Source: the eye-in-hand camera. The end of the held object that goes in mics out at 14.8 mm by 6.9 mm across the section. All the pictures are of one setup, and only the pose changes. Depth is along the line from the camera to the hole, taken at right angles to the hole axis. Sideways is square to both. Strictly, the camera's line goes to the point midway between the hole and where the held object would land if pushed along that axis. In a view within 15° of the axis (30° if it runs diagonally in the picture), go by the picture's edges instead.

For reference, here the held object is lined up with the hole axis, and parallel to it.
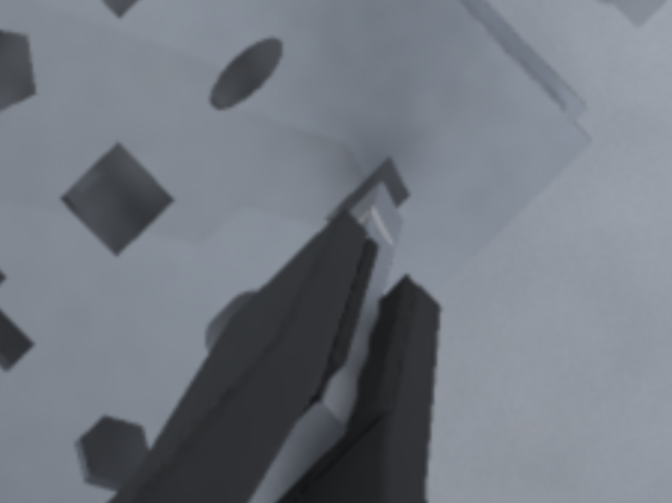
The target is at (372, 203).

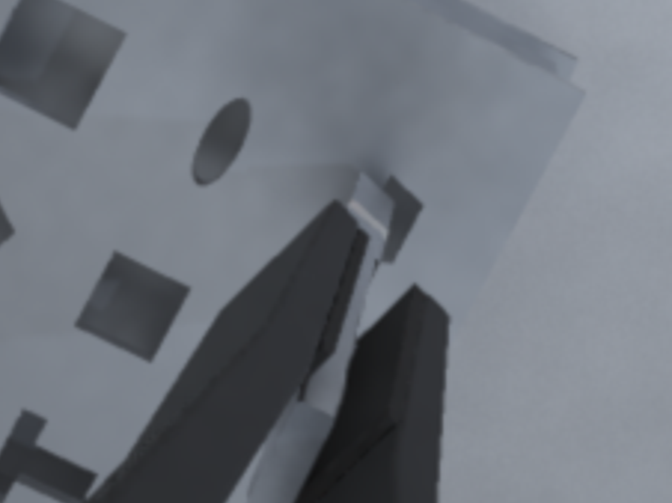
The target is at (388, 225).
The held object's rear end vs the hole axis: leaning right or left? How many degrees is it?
Left, 2°
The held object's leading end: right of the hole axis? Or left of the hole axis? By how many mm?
Left, 4.6 mm
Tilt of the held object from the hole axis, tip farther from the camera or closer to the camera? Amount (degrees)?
Closer, 1°
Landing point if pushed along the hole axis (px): (362, 213)

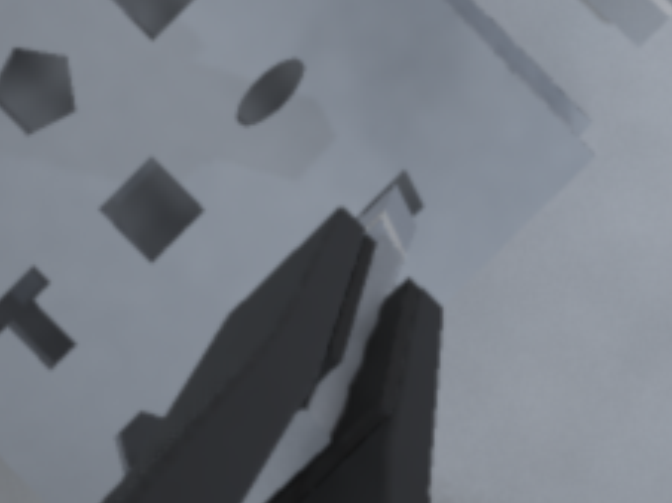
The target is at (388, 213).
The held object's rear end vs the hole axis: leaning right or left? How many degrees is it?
Left, 4°
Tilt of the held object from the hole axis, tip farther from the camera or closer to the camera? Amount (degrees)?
Closer, 1°
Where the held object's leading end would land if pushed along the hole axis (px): (397, 174)

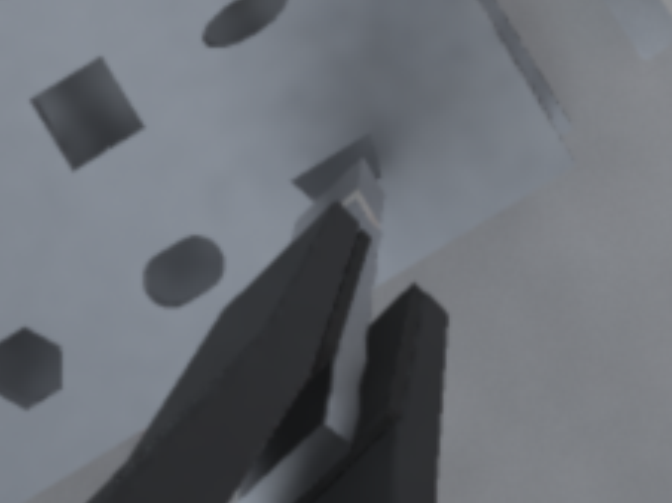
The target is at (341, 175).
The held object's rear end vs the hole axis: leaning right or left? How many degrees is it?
Right, 7°
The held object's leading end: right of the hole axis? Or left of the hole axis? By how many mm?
Right, 2.0 mm
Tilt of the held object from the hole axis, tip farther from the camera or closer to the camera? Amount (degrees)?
Closer, 6°
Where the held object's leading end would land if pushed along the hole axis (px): (349, 190)

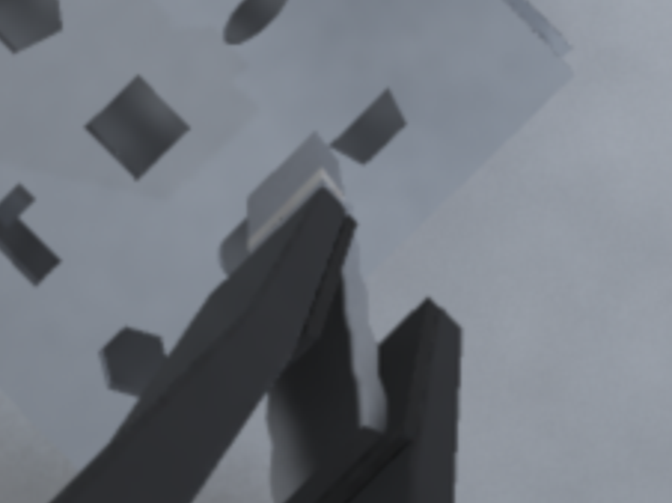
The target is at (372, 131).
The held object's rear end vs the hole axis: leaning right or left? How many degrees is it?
Right, 24°
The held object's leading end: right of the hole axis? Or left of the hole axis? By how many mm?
Left, 8.6 mm
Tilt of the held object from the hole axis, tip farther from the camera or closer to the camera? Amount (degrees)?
Closer, 9°
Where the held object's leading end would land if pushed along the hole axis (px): (329, 108)

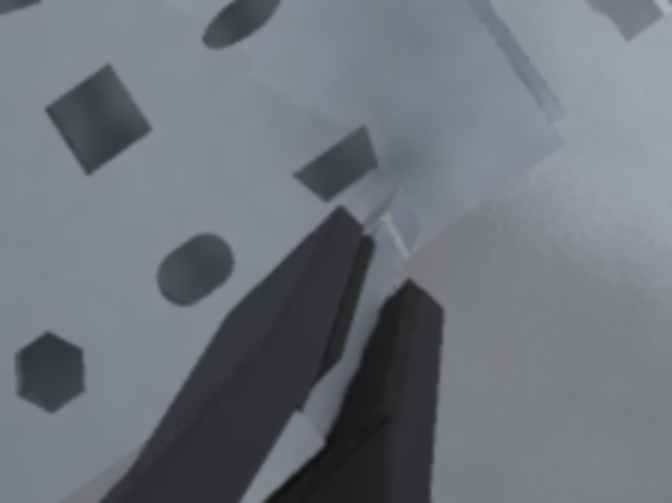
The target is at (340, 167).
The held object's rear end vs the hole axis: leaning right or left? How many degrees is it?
Left, 3°
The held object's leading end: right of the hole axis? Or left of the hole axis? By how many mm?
Right, 10.7 mm
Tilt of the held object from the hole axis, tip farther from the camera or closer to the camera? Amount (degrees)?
Closer, 5°
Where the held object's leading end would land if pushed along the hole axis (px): (394, 204)
